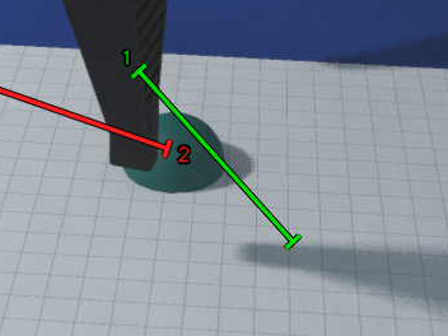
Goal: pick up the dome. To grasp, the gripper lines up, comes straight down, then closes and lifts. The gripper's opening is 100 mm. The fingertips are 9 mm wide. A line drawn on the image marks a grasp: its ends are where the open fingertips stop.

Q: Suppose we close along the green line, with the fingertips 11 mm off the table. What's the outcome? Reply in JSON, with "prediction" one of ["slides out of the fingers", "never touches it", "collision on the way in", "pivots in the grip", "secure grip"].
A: {"prediction": "slides out of the fingers"}
